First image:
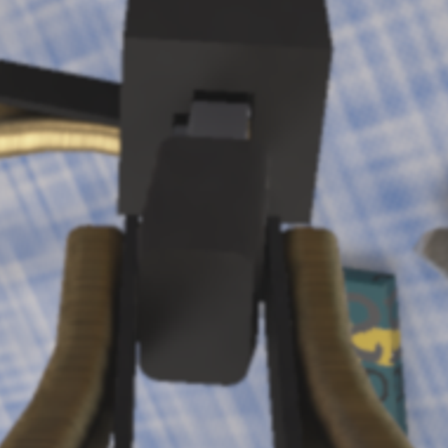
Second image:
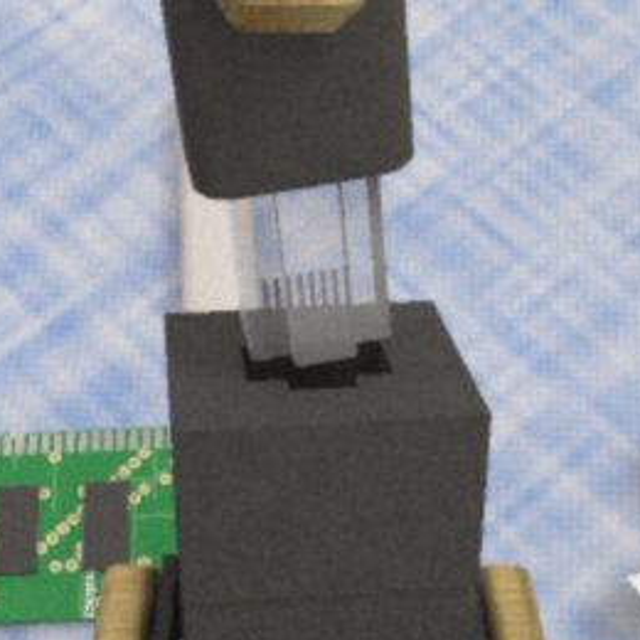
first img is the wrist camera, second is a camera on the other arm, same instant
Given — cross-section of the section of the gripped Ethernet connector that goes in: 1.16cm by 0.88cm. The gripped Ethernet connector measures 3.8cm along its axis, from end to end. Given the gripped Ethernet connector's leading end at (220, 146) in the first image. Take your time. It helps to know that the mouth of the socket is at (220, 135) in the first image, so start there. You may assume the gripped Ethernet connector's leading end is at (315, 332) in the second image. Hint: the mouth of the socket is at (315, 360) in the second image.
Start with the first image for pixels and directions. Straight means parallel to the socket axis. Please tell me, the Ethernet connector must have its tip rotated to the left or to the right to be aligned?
To the left.
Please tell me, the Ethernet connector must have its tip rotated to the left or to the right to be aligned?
To the left.
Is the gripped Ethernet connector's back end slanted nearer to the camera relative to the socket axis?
yes
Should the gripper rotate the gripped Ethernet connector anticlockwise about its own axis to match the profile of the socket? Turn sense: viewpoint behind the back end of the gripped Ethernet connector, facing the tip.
no
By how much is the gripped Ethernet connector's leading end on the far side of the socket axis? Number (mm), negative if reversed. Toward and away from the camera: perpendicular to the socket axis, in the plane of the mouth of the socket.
0.0
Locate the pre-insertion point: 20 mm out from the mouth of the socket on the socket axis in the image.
(221, 232)
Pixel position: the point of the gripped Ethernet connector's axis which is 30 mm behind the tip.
(201, 275)
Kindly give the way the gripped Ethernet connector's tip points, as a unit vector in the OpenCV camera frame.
[0.08, -0.47, 0.88]
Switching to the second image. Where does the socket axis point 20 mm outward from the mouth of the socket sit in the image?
(316, 121)
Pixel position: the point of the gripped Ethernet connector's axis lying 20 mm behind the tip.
(290, 96)
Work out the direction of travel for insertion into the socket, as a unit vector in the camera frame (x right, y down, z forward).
[0.01, 0.84, 0.54]
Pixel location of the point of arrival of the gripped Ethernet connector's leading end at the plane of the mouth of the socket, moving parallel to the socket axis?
(315, 360)
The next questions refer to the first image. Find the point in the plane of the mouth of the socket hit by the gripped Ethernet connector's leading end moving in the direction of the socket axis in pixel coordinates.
(220, 135)
